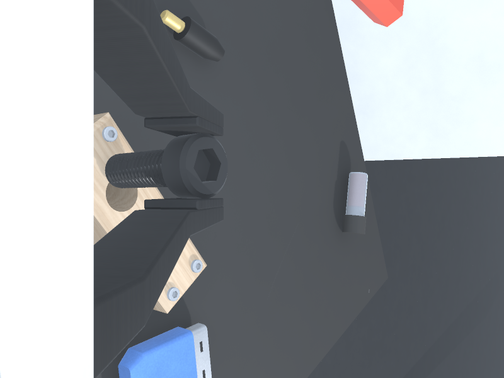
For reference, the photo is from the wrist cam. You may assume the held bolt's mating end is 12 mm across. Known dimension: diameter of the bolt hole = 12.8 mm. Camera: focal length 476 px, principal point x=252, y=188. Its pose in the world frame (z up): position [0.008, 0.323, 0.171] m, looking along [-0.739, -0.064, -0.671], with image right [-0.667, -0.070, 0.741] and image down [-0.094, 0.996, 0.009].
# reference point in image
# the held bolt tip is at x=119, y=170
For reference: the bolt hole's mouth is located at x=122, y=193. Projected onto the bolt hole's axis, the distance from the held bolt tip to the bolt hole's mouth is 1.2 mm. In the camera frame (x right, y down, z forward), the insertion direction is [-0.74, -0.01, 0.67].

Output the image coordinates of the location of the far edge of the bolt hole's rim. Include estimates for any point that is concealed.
x=137, y=193

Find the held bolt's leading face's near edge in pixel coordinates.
x=104, y=170

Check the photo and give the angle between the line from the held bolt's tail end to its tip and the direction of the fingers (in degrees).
61°

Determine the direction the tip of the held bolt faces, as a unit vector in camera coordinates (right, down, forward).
[-0.75, 0.01, 0.66]

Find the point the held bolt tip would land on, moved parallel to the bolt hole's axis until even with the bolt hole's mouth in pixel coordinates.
x=117, y=171

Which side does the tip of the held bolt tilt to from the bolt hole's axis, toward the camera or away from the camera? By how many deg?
Toward, 1°

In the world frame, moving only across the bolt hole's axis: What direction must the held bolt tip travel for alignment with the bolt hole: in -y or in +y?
+y

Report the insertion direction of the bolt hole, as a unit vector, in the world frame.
[0.00, 0.00, -1.00]

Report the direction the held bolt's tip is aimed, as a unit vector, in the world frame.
[0.01, 0.02, -1.00]

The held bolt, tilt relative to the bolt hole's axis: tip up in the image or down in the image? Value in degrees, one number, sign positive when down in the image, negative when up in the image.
1

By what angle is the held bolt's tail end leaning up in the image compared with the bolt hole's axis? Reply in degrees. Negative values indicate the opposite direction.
1

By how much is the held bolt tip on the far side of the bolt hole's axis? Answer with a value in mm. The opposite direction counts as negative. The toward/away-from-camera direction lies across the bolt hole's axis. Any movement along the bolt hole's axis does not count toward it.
-1.8
